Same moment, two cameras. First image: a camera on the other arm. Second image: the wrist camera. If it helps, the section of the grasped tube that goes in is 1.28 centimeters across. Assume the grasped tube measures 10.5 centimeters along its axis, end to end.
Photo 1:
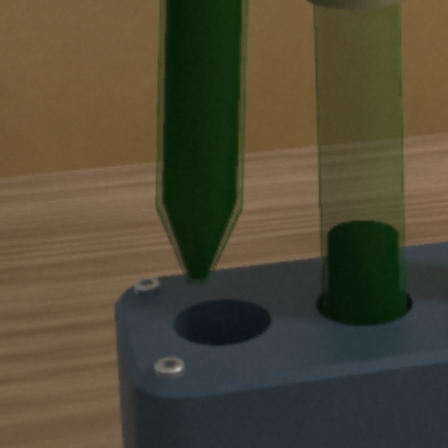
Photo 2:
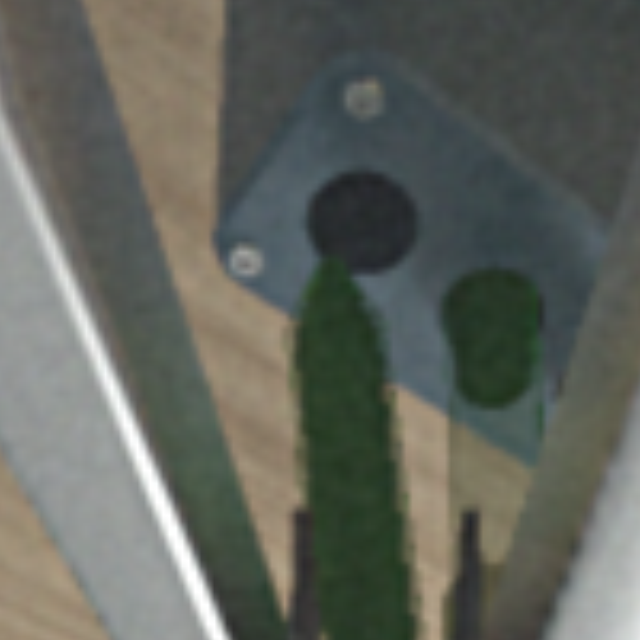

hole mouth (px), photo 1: (222, 321)
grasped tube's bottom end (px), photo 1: (197, 281)
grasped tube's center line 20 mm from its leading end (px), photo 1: (200, 150)
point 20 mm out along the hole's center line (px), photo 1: (216, 196)
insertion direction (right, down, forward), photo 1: [0.03, 0.98, 0.21]
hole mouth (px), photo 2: (362, 225)
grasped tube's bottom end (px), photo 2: (328, 266)
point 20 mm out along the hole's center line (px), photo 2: (361, 342)
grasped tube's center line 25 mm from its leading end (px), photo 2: (345, 420)
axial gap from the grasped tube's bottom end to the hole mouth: 8.0 mm
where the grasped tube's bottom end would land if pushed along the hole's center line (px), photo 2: (329, 221)
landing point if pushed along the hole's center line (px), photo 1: (200, 331)
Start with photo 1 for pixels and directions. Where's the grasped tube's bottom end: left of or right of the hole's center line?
left
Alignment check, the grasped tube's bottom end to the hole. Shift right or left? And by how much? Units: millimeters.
3.4 mm right
